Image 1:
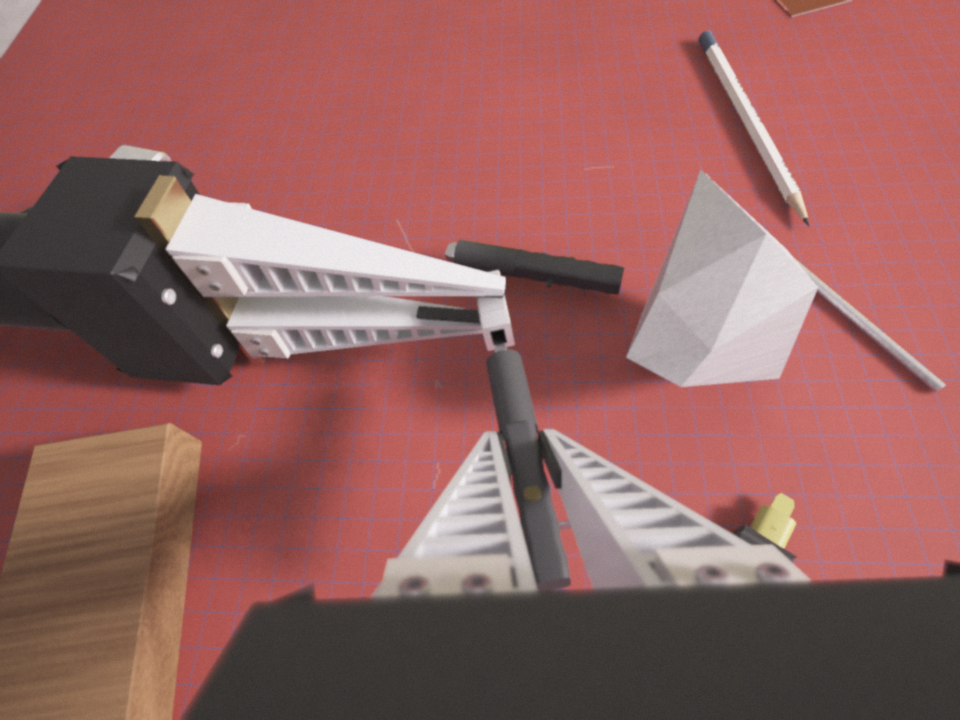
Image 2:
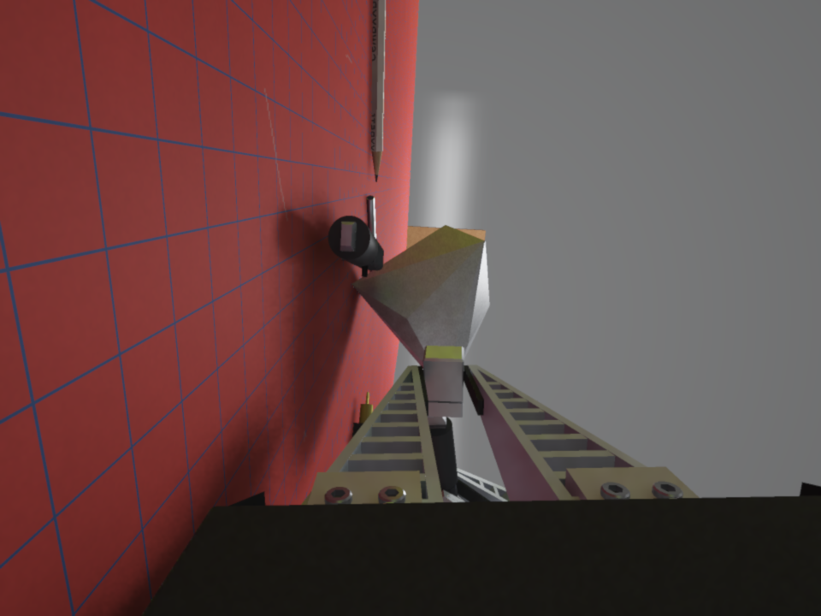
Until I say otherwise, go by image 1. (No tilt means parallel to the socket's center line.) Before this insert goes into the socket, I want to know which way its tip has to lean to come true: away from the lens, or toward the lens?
Toward the lens

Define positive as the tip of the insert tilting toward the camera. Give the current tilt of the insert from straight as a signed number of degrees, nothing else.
-5

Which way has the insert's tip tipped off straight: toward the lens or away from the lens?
Away from the lens, by 5°.

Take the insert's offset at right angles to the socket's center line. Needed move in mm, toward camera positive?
3 mm

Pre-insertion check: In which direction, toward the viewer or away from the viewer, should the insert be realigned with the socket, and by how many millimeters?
Toward the viewer, 3 mm

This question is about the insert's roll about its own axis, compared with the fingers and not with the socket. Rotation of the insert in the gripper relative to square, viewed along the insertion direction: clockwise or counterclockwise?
Counterclockwise
